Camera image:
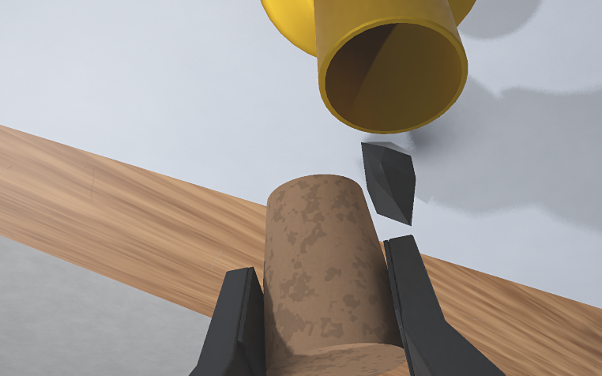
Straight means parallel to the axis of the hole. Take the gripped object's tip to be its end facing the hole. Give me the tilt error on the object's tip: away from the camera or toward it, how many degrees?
Toward the camera, 11°
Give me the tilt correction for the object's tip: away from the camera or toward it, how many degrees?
Away from the camera, 11°
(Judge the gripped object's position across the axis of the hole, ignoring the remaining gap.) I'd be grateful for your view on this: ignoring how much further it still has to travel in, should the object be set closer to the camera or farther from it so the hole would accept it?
closer
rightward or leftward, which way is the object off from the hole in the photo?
leftward
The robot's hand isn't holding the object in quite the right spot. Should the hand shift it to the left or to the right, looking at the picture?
It should shift it to the right.
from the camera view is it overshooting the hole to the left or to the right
to the left
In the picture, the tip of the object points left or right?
left
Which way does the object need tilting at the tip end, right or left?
Right
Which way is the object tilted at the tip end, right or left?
Left
